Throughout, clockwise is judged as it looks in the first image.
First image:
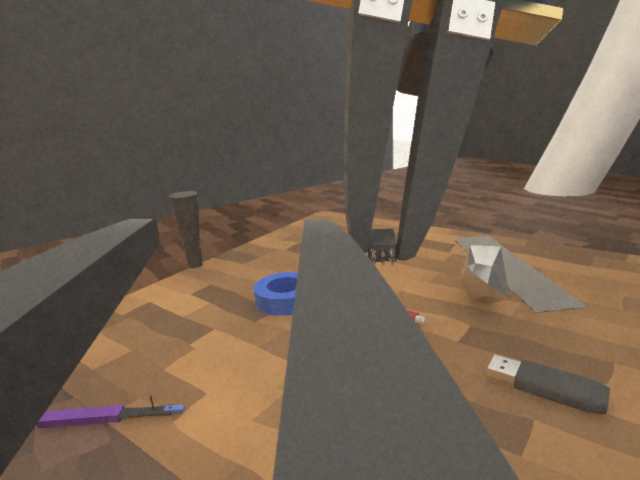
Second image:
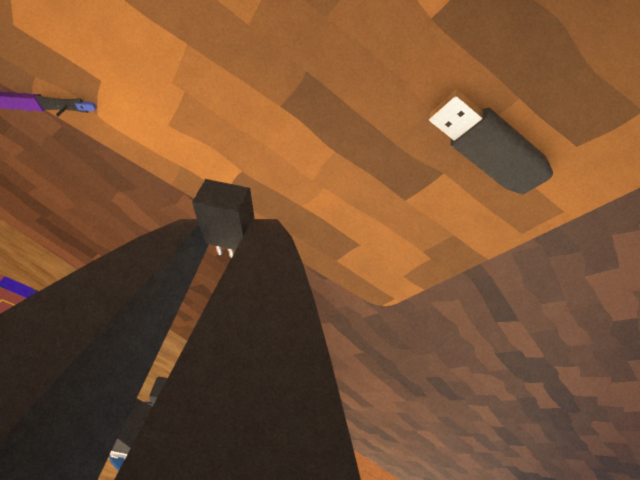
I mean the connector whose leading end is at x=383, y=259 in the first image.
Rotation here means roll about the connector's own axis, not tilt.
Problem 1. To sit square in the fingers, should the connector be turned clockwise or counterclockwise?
Clockwise

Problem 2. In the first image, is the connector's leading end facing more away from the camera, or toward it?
Toward

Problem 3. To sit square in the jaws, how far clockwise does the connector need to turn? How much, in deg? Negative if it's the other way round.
13.8
